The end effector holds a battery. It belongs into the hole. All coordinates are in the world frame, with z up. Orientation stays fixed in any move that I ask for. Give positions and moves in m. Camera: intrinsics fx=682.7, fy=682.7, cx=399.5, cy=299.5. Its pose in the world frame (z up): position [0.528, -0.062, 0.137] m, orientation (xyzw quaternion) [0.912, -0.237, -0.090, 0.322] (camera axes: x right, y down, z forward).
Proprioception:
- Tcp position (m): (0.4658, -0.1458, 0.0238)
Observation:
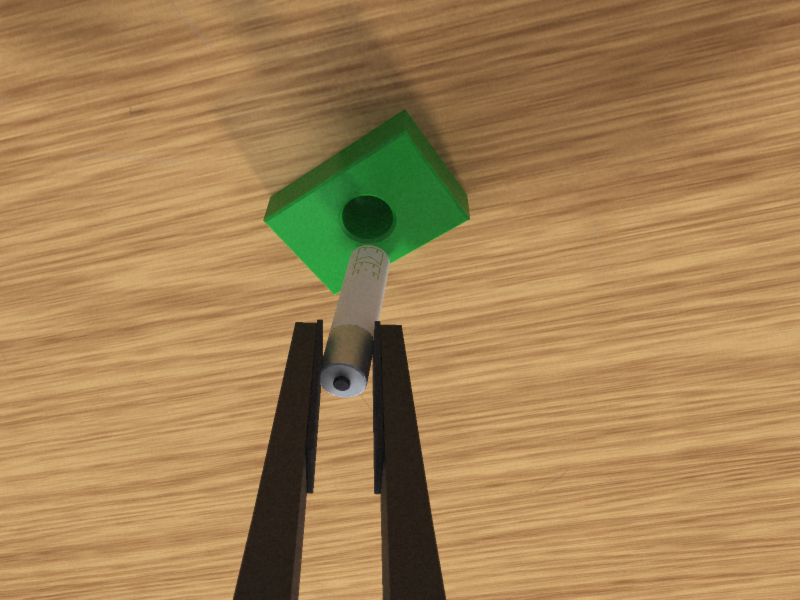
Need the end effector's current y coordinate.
-0.1458 m
